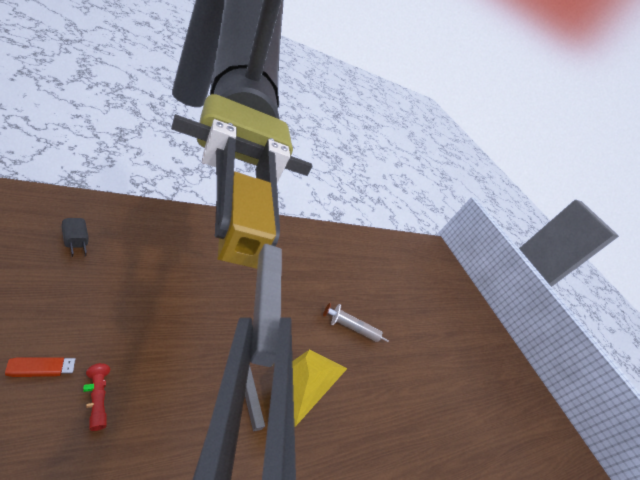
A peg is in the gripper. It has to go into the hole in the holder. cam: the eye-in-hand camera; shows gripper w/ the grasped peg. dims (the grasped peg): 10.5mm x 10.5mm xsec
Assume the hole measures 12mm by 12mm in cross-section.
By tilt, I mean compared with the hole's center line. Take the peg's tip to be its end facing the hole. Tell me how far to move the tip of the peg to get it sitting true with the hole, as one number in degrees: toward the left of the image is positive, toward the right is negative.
5°

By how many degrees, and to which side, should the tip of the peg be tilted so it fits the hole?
5° to the left

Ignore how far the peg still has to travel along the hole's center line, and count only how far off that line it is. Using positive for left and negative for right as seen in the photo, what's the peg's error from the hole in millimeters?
-12.3 mm

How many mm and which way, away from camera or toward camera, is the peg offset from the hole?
1.2 mm toward the camera.

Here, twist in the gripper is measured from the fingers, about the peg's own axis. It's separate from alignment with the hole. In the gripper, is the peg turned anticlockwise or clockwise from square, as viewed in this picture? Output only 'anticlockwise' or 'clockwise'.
clockwise

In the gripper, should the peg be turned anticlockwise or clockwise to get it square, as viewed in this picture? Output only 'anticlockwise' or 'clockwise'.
anticlockwise

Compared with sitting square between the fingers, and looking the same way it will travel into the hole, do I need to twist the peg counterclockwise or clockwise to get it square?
counterclockwise

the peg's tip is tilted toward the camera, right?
no

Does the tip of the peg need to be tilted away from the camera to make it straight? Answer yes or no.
no
